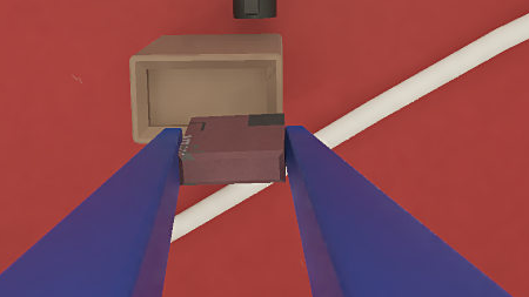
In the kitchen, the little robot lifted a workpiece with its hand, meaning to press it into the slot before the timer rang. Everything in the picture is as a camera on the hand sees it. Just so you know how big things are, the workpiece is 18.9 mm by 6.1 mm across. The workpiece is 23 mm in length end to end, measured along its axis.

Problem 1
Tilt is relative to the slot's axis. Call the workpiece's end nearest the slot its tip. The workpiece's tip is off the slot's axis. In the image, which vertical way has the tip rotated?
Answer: Up
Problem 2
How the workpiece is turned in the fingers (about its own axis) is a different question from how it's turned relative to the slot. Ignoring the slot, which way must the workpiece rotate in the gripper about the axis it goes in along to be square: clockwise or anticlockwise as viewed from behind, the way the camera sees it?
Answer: clockwise
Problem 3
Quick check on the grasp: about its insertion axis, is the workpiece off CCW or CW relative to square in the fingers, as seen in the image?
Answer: CCW
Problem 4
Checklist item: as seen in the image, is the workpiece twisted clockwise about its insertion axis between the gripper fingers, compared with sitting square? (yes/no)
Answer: No
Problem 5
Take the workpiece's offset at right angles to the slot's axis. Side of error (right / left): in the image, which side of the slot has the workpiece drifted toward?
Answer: Right
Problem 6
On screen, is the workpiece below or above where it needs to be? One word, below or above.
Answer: below
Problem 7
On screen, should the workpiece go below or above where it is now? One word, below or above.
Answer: above
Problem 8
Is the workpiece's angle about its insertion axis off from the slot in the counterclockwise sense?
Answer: Yes.
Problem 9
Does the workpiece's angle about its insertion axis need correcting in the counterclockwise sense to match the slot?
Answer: No.
